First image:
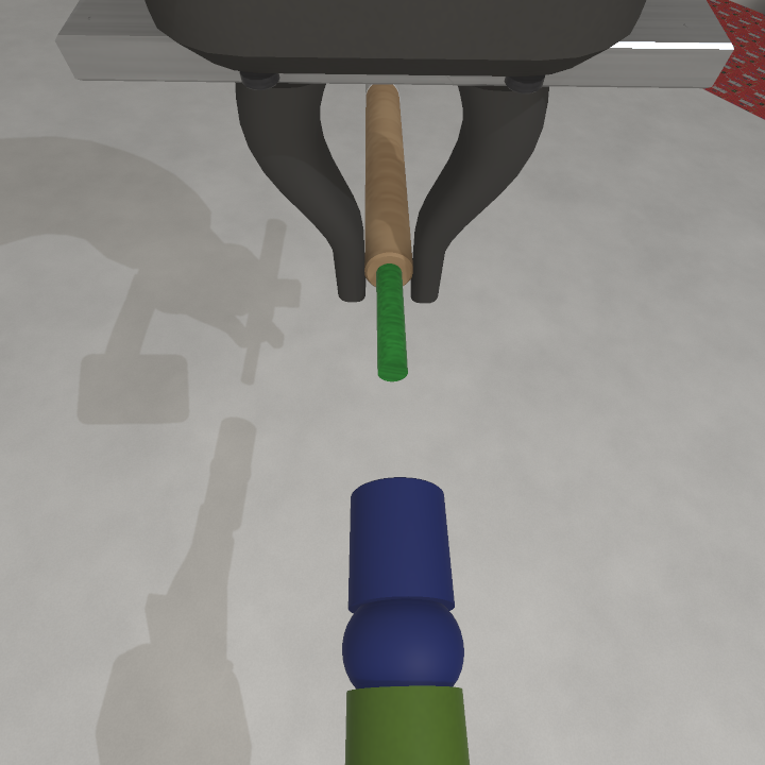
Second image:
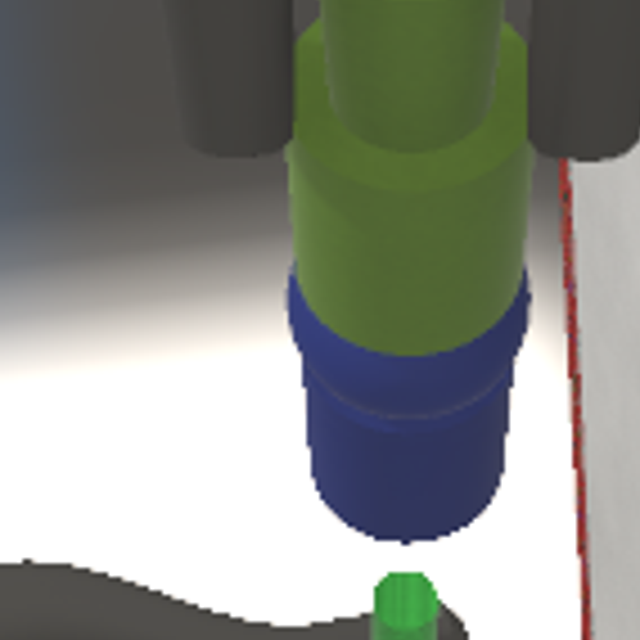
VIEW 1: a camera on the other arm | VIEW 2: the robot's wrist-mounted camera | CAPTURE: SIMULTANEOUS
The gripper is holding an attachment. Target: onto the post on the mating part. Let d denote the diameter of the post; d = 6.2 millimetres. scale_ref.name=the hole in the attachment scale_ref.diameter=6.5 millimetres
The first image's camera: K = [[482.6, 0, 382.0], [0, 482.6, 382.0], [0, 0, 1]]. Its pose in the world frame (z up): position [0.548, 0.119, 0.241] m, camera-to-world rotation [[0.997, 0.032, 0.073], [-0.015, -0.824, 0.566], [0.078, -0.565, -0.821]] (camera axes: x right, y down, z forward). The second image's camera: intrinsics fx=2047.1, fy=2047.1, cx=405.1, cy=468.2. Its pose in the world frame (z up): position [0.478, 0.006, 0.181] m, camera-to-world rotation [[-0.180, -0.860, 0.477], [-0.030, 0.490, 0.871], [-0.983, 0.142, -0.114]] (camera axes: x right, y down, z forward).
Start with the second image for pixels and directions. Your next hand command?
It's lined up and straight, so push it straight on.
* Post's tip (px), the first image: [392, 372]
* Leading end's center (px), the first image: [397, 496]
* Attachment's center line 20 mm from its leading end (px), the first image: [402, 626]
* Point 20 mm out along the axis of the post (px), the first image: [396, 462]
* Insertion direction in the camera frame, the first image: [-0.02, -0.81, 0.59]
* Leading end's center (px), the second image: [407, 458]
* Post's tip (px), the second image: [405, 599]
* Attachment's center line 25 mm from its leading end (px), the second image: [408, 282]
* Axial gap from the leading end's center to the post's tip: 26 mm
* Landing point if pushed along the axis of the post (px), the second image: [405, 599]
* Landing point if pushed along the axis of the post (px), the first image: [392, 372]
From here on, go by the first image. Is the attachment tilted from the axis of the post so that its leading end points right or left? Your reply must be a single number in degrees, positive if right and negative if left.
0
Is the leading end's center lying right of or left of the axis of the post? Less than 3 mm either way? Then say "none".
none
